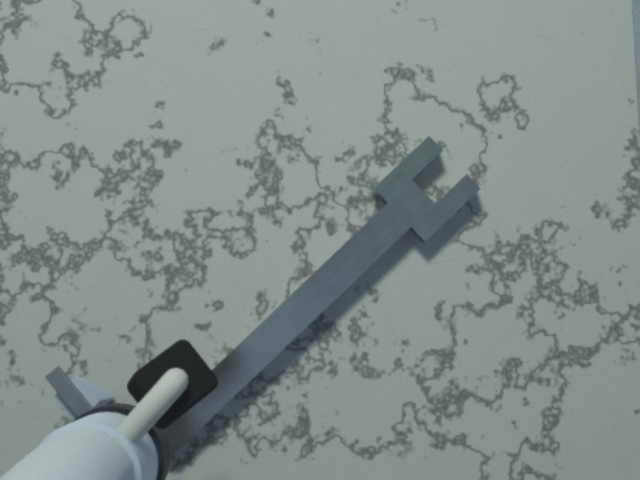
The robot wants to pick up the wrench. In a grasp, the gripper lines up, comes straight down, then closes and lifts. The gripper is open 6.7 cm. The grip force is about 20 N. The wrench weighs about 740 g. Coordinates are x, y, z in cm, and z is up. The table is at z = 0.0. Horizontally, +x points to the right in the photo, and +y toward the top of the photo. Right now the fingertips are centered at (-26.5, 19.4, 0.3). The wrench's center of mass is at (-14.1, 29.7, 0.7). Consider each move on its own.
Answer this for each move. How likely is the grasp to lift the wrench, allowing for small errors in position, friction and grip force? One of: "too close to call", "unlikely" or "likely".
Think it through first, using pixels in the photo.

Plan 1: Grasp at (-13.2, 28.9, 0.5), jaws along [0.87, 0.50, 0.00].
Open fingertips: (291, 325) and (377, 276)
Their height above the table: 0.5 cm
Way in: a finger hits the wrench at (292, 337).
Answer: unlikely

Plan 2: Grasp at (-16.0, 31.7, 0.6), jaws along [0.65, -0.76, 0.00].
Open fingertips: (262, 222) and (325, 297)
Their height above the table: 0.6 cm
Way in: a finger hits the wrench at (337, 294).
Answer: unlikely
